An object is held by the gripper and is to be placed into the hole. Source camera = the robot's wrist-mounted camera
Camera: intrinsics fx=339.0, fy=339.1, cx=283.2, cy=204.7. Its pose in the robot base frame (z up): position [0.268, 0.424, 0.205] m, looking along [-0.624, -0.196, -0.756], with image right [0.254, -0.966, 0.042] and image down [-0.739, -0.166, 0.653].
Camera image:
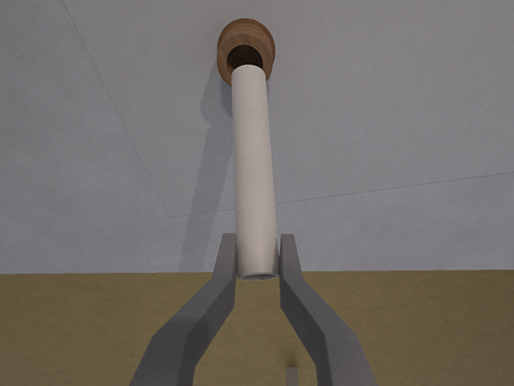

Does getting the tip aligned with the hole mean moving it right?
No
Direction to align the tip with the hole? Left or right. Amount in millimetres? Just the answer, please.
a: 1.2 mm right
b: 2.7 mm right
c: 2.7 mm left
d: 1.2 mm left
c
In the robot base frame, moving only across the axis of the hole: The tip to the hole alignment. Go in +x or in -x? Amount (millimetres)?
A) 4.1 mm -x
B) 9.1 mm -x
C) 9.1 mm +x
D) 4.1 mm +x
D
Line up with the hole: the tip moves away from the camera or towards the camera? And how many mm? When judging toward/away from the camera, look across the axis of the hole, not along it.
Towards, 4.3 mm
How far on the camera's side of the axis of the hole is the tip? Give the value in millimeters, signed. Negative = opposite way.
-4.3
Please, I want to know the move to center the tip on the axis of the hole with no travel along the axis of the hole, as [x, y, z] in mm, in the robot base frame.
[4.1, 3.0, 0.0]
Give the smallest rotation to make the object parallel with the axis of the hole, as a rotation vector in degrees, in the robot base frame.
[-9, 26, 0]
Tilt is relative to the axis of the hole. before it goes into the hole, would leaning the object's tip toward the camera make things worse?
yes
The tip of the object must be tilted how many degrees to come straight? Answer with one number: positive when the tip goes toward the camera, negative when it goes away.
-27°
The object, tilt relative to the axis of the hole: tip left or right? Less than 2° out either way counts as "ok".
Left
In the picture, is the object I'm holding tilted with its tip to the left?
Yes
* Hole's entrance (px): (244, 64)
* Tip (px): (248, 77)
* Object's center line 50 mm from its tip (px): (253, 163)
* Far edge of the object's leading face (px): (246, 88)
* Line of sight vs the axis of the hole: 19°
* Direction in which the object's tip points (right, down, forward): [-0.08, -0.93, 0.36]
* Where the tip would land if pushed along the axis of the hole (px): (248, 73)
